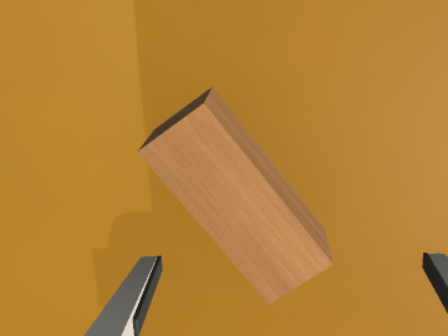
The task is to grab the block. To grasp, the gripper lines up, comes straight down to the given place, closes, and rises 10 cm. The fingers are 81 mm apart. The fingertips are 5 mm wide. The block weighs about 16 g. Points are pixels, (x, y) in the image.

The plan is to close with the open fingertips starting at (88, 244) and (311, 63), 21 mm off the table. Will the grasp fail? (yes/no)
yes
